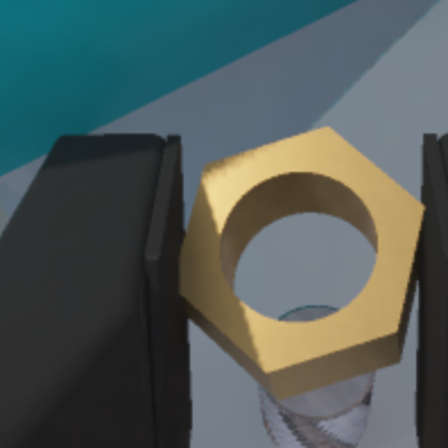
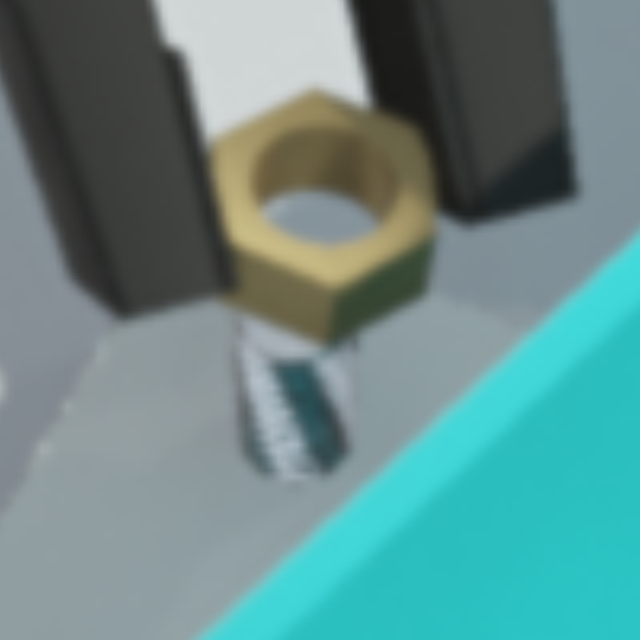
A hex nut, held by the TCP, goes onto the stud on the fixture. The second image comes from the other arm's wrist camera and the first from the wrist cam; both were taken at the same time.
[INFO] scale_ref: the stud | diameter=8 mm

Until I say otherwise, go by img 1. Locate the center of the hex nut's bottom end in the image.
(308, 282)
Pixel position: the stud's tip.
(316, 361)
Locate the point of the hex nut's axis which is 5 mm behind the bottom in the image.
(301, 255)
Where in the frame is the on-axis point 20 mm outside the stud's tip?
(318, 264)
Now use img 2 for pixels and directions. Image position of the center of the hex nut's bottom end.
(315, 251)
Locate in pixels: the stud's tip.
(295, 309)
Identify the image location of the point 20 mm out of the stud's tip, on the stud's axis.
(294, 120)
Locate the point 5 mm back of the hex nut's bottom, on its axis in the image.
(322, 202)
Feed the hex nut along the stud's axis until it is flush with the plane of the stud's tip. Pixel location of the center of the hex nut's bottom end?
(315, 337)
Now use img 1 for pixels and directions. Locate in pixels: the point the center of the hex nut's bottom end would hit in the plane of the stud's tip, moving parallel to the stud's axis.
(308, 326)
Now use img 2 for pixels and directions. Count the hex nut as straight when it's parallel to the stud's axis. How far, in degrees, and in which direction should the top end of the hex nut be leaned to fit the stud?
5° to the left
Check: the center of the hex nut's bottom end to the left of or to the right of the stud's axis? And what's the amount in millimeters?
Right, 1 mm
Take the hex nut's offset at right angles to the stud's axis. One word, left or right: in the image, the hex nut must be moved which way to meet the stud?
left
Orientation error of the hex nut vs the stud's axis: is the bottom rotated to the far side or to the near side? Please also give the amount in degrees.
Near side, 1°
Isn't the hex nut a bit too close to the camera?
Yes
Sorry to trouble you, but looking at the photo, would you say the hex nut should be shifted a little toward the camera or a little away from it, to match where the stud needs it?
away
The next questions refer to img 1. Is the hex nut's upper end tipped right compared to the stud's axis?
No
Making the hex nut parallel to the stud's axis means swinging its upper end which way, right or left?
Right
